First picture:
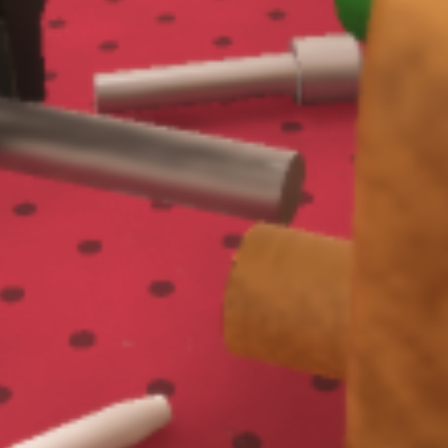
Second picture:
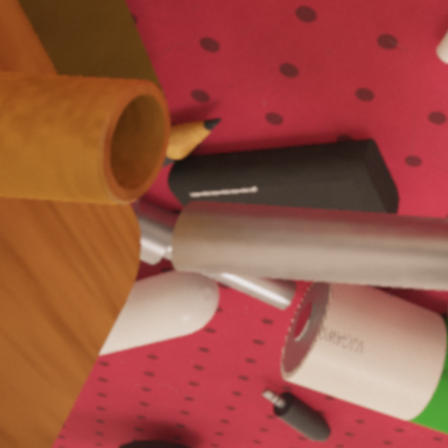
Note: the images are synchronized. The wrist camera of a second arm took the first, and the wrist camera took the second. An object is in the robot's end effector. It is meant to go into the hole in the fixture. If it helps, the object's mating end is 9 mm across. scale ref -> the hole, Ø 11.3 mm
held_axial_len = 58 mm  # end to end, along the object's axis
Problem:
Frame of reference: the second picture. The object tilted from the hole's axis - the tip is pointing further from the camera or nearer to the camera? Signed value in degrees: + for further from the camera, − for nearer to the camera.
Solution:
0
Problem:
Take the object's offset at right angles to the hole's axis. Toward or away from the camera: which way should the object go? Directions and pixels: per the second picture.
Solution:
Toward the camera
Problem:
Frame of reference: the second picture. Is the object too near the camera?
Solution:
No
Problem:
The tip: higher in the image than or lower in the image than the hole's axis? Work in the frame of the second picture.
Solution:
lower
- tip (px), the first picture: [292, 190]
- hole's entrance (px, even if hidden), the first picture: [245, 288]
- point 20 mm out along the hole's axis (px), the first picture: [79, 251]
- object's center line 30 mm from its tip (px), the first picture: [65, 145]
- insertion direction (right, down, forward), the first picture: [0.95, 0.21, -0.24]
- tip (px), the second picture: [188, 235]
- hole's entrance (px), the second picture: [139, 141]
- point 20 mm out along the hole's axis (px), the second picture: [304, 151]
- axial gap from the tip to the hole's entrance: 1.2 mm
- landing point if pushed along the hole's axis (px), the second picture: [179, 234]
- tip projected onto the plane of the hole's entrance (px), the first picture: [302, 191]
